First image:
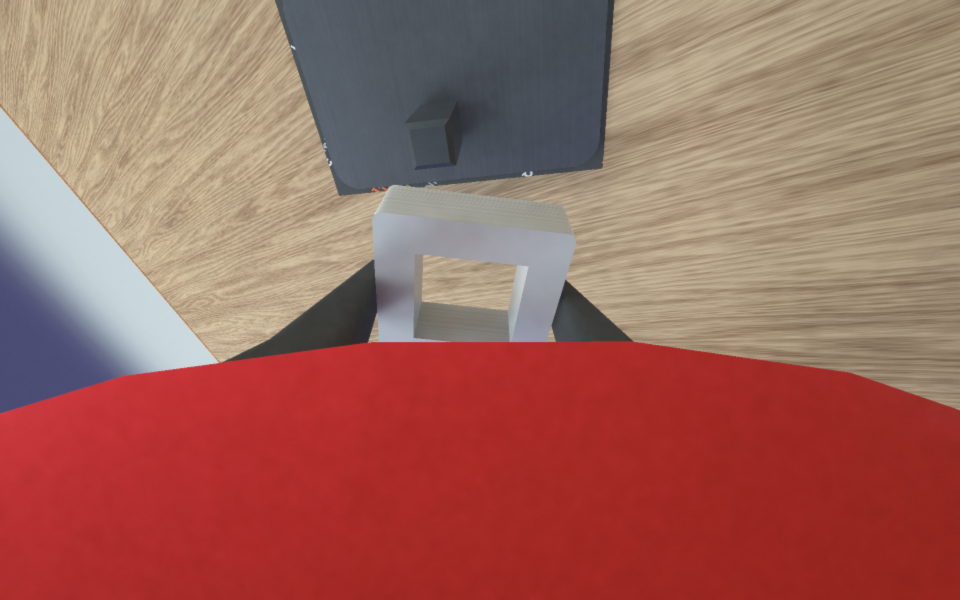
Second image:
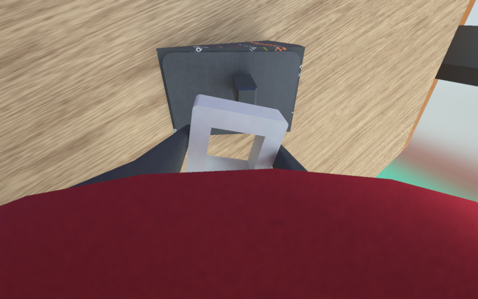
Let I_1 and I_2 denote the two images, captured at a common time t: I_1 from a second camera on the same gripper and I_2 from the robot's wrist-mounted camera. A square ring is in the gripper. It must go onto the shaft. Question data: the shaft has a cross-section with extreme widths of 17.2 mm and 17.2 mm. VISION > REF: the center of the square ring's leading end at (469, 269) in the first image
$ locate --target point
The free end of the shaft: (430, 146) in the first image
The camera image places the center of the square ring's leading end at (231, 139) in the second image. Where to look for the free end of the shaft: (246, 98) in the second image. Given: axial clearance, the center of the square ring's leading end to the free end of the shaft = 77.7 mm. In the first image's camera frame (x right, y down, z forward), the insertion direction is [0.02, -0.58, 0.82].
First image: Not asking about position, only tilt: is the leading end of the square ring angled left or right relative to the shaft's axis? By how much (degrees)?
1° left
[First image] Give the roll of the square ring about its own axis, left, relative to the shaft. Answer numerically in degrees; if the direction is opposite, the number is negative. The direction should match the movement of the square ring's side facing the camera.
-13
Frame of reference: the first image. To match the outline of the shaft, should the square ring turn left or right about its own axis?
left
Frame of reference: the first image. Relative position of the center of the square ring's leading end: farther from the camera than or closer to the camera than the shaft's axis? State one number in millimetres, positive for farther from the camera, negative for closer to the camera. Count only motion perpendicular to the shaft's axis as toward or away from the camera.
1.6
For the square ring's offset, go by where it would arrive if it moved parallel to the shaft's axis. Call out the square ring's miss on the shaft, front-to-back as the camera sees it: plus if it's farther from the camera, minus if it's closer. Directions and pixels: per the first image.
+1.6 mm
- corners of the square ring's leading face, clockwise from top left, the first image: (387, 183), (567, 204), (531, 335), (391, 321)
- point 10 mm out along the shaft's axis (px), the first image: (426, 153)
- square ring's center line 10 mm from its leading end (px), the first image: (467, 296)
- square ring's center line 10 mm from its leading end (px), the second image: (232, 151)
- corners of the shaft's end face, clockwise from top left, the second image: (238, 90), (255, 90), (254, 105), (238, 106)
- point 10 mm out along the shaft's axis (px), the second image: (248, 102)
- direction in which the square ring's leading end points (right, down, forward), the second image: [-0.10, -0.54, 0.84]
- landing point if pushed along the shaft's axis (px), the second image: (225, 87)
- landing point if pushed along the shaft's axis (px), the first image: (478, 167)
